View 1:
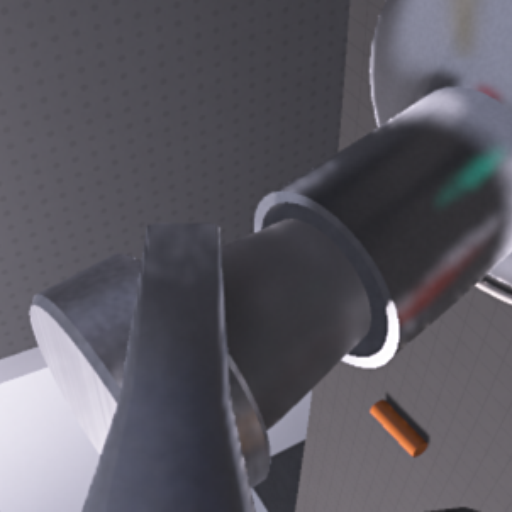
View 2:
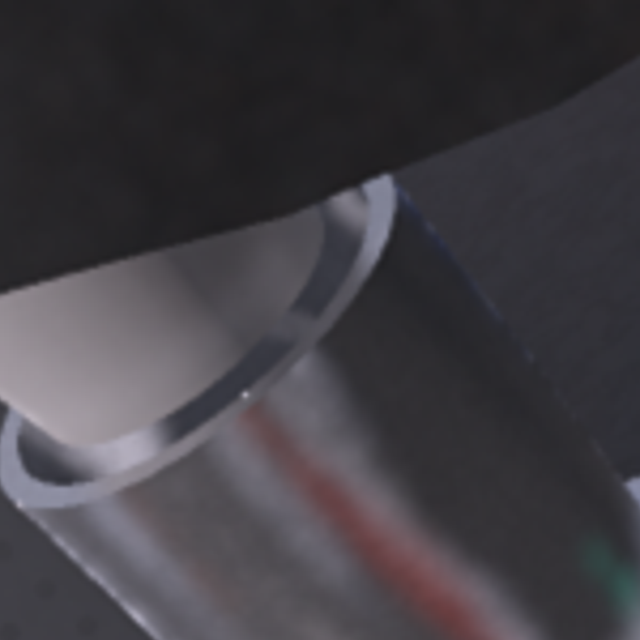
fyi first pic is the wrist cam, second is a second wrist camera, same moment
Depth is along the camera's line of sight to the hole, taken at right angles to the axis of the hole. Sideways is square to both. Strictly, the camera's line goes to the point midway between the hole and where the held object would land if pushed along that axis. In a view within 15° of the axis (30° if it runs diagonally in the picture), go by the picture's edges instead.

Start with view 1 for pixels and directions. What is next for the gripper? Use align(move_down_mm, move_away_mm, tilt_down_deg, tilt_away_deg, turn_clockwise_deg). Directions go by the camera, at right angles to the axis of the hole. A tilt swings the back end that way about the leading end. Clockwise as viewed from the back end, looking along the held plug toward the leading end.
align(0.2, -0.1, 0, 0, 0)
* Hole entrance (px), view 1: (320, 282)
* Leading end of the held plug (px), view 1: (318, 282)
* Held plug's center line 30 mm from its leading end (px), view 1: (136, 398)
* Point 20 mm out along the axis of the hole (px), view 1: (205, 360)
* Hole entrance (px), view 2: (186, 321)
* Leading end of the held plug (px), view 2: (181, 318)
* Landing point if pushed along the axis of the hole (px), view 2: (183, 321)
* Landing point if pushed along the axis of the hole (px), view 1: (319, 281)
